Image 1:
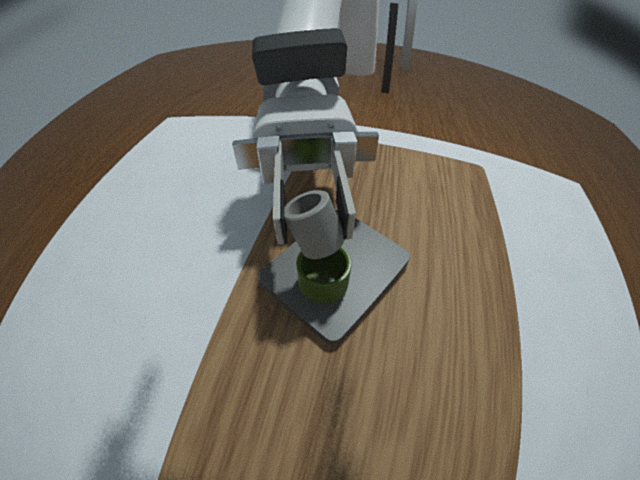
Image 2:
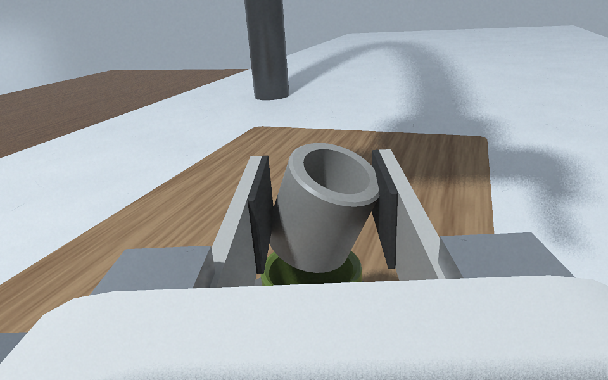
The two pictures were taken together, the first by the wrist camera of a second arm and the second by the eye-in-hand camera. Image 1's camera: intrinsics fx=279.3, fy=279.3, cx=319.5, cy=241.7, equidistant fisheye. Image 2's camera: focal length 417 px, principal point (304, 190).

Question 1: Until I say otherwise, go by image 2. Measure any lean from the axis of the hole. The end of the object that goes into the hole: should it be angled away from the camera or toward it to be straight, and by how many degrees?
Toward the camera, 15.9°
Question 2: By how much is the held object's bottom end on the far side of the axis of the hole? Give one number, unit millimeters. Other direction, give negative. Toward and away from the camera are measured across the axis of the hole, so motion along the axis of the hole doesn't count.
-3.9
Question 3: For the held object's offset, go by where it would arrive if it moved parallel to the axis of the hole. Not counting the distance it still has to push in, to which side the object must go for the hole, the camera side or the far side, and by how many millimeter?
To the far side, 3.9 mm.
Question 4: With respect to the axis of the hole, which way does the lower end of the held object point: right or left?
left
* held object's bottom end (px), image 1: (323, 242)
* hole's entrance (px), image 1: (323, 261)
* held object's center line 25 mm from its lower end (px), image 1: (305, 205)
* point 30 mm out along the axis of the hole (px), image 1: (324, 226)
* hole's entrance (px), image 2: (310, 266)
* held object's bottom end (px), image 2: (308, 238)
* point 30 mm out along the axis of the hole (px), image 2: (305, 178)
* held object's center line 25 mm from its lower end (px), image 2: (335, 173)
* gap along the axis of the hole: 12.6 mm
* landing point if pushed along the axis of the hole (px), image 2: (310, 273)
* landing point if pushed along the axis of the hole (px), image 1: (323, 256)
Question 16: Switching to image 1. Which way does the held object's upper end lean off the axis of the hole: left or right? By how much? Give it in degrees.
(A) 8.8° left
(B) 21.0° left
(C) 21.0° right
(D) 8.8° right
B
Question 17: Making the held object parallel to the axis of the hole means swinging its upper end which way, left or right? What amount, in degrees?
right, 21.0°
